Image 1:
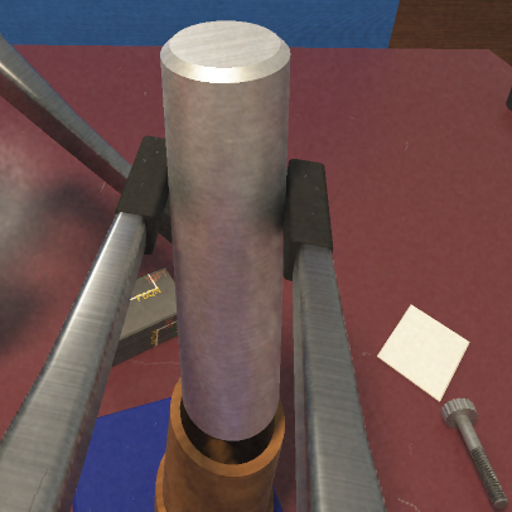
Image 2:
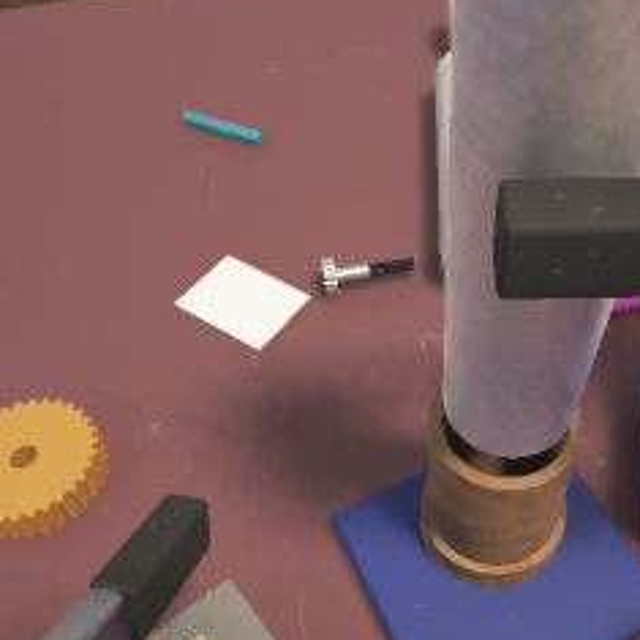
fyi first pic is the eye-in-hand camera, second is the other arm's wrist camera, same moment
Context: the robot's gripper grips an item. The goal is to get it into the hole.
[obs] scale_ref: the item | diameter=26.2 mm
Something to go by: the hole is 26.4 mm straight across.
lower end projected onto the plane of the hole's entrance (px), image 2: (505, 421)
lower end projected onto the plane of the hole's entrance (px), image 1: (227, 411)
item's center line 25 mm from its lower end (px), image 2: (520, 332)
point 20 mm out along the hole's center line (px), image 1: (235, 362)
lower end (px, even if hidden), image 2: (508, 400)
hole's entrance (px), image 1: (227, 411)
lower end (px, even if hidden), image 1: (230, 393)
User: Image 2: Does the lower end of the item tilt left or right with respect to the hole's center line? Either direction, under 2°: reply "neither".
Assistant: neither
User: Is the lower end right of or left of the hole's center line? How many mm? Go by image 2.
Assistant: 0.1 mm right
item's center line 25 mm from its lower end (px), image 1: (229, 328)
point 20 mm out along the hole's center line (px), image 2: (513, 362)
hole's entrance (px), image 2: (505, 421)
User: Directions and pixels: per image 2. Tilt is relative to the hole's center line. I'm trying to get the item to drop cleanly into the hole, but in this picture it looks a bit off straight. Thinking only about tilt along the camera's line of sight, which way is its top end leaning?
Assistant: Toward the camera
